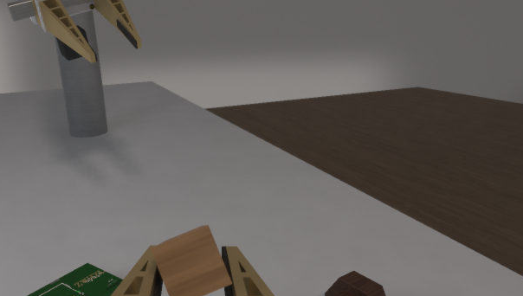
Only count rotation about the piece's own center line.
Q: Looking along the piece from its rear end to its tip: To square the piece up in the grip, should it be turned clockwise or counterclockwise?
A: Clockwise
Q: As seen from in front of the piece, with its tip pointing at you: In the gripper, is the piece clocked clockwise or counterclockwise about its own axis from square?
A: Clockwise
